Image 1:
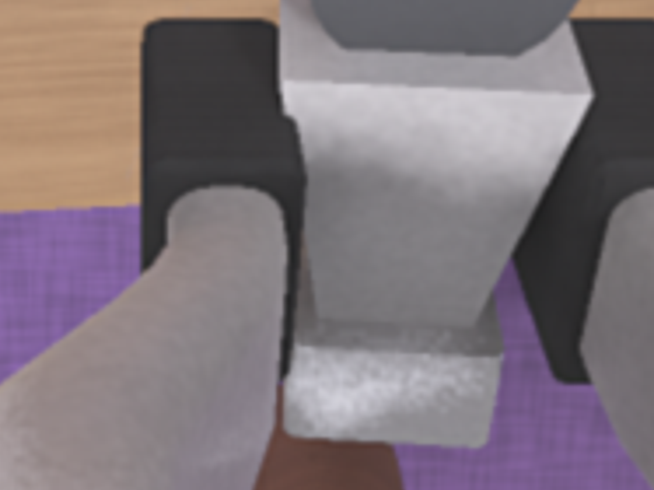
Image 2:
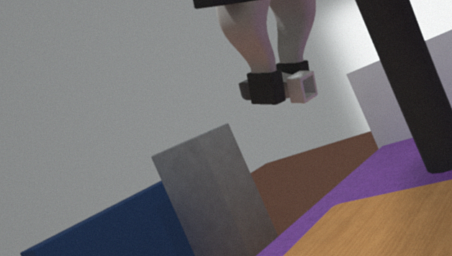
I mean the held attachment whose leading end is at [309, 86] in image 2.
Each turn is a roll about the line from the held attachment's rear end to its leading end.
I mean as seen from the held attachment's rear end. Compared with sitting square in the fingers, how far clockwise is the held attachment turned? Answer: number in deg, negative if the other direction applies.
5
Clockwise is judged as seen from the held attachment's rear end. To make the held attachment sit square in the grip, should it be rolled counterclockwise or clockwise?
counterclockwise
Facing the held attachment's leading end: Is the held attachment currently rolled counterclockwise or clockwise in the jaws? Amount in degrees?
counterclockwise, 5 degrees
